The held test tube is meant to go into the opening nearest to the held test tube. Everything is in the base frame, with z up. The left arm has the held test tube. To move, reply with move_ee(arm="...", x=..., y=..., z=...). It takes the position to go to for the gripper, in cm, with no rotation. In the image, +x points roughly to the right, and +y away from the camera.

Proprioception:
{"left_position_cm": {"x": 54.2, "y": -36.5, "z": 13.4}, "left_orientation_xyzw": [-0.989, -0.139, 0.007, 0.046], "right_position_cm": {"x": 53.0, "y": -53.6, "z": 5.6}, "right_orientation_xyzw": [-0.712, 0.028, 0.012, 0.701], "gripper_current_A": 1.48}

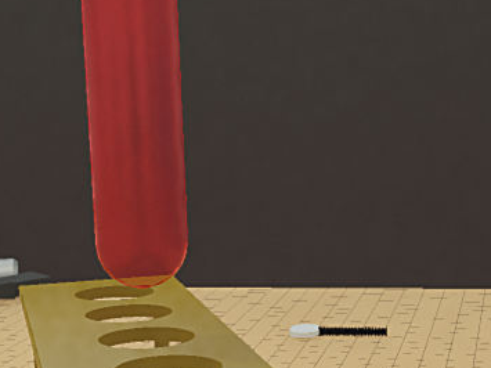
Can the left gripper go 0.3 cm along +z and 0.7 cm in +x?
move_ee(arm="left", x=54.9, y=-36.5, z=13.7)
